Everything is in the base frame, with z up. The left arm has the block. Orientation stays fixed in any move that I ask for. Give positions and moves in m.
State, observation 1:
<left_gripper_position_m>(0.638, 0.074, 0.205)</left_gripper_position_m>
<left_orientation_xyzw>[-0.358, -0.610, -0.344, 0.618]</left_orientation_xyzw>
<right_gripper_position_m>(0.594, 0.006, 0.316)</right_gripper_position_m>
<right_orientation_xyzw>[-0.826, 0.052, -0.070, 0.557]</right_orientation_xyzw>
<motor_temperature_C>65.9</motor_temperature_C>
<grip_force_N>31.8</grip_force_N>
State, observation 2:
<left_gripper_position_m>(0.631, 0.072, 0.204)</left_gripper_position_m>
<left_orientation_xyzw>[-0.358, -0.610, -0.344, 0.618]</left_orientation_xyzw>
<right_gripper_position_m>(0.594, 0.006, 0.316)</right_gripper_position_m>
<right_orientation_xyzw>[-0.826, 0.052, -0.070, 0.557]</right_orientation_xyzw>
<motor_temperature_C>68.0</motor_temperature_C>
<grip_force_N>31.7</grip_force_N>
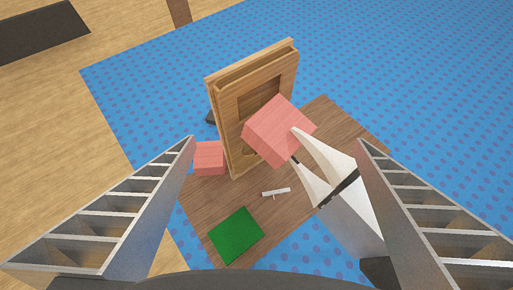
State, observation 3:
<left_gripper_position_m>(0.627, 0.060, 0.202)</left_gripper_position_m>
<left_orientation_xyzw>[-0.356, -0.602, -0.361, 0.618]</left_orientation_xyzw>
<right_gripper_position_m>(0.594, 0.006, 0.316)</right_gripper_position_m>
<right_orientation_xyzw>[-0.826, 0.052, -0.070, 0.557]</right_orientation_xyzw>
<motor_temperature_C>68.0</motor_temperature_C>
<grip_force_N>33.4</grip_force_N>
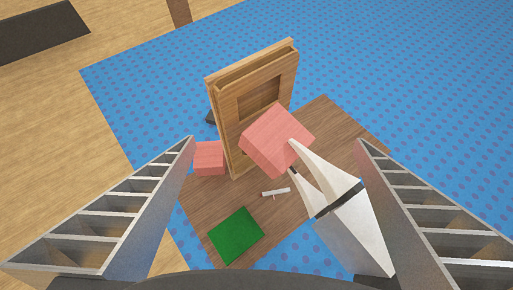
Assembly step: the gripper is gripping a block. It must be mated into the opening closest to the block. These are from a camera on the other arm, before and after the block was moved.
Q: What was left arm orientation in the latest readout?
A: [-0.356, -0.602, -0.361, 0.618]

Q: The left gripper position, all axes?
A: (0.627, 0.060, 0.202)

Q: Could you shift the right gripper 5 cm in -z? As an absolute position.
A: (0.594, 0.006, 0.266)
